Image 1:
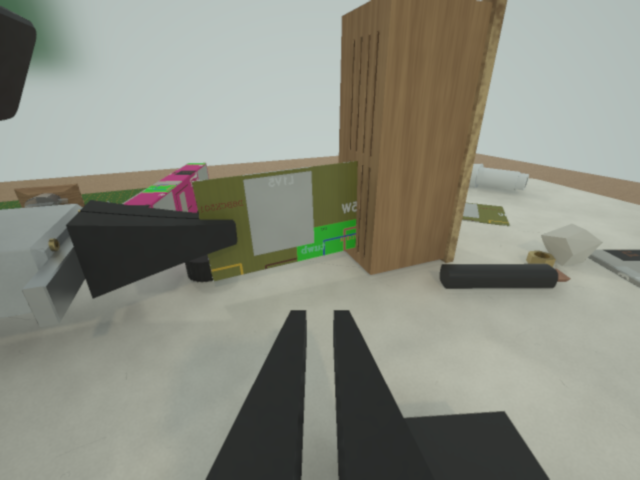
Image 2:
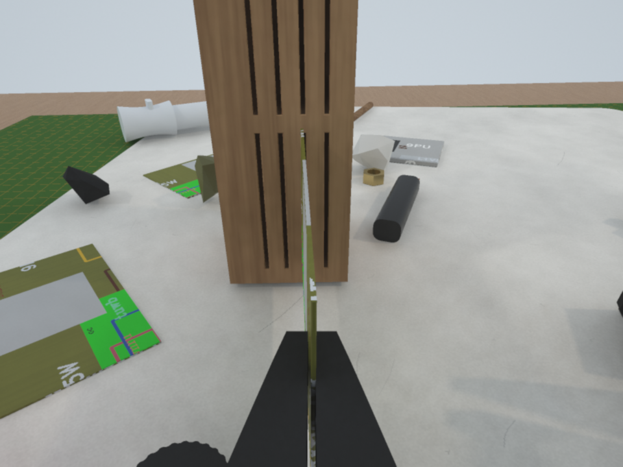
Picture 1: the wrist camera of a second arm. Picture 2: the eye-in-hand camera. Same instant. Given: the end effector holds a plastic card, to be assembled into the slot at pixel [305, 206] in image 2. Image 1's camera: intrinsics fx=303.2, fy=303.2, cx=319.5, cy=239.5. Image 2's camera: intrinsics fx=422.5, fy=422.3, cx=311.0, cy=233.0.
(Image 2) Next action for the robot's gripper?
Move the plastic card 0.9 mm to the right and 2.9 mm away from the viewer. Then guide it straight in.
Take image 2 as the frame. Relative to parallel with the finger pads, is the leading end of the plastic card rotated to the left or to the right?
left
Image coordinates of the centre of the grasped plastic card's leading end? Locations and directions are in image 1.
[356, 207]
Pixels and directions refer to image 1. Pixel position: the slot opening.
[359, 211]
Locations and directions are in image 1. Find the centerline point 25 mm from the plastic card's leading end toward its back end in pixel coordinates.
[317, 214]
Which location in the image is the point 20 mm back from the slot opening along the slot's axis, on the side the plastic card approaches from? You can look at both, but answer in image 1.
[328, 216]
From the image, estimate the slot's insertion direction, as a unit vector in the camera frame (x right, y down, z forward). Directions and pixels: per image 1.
[0.93, -0.16, 0.33]
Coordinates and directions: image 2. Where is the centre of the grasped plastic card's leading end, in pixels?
[302, 201]
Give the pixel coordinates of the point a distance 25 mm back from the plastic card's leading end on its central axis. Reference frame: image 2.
[304, 238]
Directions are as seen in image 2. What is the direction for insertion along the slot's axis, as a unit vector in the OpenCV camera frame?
[-0.02, -0.49, 0.87]
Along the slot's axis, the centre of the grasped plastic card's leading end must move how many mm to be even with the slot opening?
1.9 mm
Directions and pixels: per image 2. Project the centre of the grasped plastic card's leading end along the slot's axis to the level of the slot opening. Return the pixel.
[302, 199]
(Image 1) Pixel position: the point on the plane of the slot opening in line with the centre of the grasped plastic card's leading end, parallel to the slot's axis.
[359, 206]
